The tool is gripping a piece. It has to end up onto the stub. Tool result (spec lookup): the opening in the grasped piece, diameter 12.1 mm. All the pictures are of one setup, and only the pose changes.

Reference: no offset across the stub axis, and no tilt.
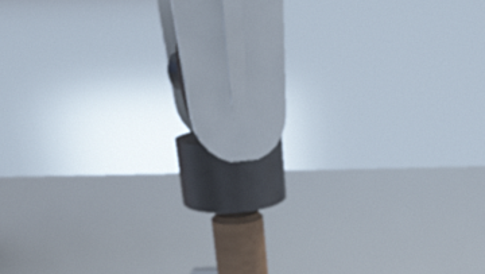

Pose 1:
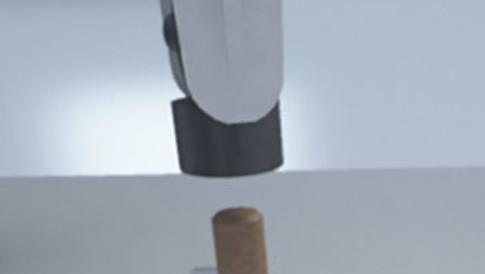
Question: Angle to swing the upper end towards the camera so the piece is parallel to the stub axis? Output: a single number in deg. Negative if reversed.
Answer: 0

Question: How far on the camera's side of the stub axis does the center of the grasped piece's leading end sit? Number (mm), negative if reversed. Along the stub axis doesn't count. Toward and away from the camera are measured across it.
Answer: -0.1

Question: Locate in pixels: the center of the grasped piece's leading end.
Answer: x=232, y=166

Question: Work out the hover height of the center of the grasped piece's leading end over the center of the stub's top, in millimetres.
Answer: 10.2

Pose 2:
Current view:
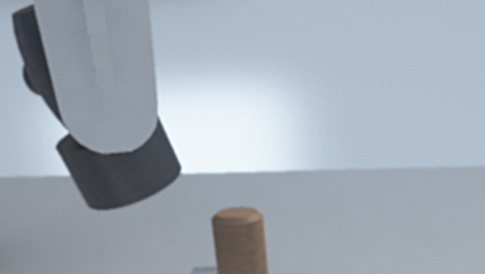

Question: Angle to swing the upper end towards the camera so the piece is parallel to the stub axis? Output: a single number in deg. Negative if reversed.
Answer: -7

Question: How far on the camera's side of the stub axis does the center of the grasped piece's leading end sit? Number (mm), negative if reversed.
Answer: -10.7

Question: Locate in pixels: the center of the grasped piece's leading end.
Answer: x=135, y=185

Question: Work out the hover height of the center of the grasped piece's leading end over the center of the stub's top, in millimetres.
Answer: 5.3

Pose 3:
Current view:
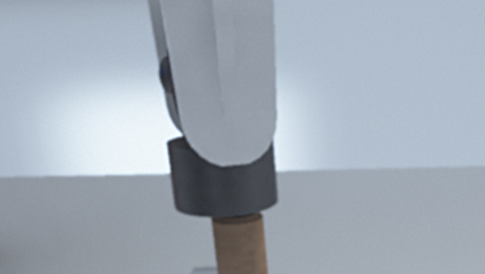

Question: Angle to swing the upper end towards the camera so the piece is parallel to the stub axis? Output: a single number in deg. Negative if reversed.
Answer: 0

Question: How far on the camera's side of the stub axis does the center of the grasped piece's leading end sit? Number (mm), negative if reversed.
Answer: 0.2

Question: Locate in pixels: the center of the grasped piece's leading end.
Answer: x=227, y=203

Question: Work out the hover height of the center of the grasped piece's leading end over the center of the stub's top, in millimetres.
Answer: 2.1
